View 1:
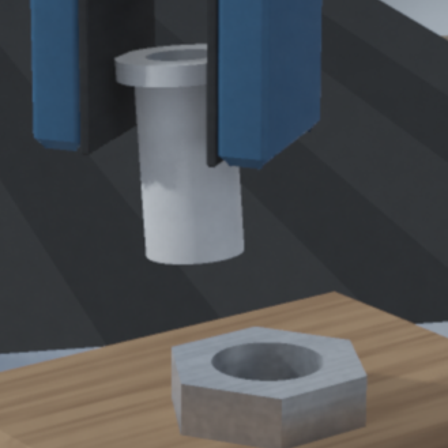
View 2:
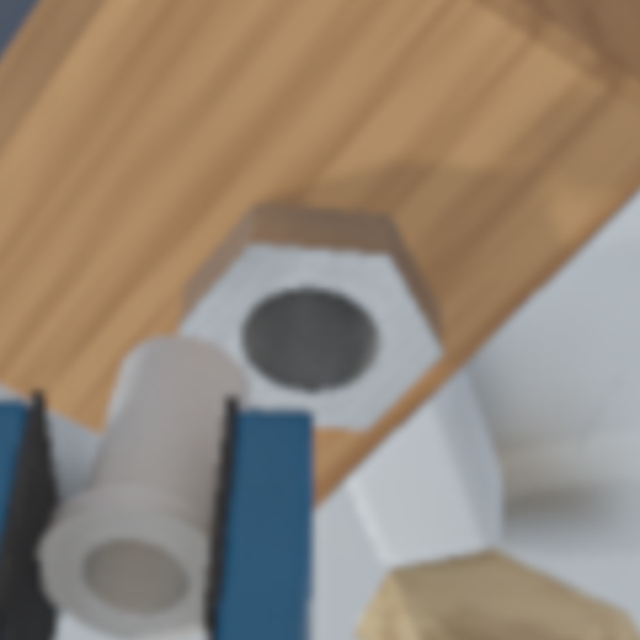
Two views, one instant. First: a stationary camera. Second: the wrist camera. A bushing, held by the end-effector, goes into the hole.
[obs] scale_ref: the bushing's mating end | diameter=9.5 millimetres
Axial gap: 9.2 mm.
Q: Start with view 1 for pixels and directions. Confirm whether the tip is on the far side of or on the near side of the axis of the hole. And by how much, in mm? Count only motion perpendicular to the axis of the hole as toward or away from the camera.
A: far side, 6 mm

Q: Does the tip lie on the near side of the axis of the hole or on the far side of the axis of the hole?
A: far side

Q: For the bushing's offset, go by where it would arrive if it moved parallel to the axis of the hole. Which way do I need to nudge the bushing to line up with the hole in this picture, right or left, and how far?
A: Right, 7 mm

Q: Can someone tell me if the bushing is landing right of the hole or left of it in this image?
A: It's landing left of it.

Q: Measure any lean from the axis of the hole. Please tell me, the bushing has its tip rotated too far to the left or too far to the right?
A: Too far to the right.

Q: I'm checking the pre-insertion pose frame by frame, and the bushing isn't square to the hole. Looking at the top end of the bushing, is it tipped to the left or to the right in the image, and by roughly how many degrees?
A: To the left, about 4°

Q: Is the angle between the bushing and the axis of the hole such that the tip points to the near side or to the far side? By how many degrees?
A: near side, 4°
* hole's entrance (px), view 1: [267, 361]
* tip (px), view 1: [195, 251]
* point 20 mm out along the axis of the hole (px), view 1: [269, 162]
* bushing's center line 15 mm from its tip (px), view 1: [185, 101]
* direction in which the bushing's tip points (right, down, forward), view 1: [0.04, 0.97, 0.23]
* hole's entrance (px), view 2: [310, 341]
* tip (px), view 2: [186, 386]
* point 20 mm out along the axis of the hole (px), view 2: [298, 529]
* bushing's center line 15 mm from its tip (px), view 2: [148, 529]
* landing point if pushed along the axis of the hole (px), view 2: [196, 304]
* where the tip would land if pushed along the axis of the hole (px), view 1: [195, 340]
